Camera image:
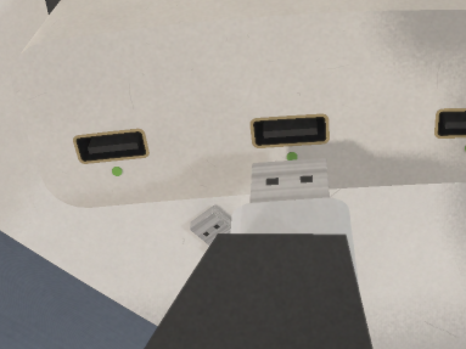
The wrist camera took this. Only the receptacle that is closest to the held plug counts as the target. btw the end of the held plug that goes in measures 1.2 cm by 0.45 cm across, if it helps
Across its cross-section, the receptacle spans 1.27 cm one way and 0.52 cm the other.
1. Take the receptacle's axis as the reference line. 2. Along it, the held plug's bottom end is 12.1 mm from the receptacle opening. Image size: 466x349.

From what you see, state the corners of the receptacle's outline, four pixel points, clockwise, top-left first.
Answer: x=252, y=121, x=325, y=116, x=326, y=141, x=255, y=145
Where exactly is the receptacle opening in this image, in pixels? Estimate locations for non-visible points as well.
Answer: x=290, y=131
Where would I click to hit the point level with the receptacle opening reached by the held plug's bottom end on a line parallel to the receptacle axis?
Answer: x=289, y=131
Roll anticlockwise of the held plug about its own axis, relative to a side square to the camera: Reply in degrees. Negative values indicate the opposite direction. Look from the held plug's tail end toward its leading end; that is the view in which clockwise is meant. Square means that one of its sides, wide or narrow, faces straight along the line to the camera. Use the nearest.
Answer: 3
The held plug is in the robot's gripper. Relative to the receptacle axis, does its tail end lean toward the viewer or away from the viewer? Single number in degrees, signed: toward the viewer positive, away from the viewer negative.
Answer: 0
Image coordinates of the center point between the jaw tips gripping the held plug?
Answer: x=287, y=278
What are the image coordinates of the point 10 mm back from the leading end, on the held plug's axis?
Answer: x=290, y=209
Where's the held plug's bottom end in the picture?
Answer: x=290, y=170
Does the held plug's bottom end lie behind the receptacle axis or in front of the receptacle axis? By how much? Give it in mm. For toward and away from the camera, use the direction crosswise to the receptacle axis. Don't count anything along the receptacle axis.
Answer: 0.1 mm behind
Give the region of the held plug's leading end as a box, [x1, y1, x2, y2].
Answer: [251, 157, 327, 184]
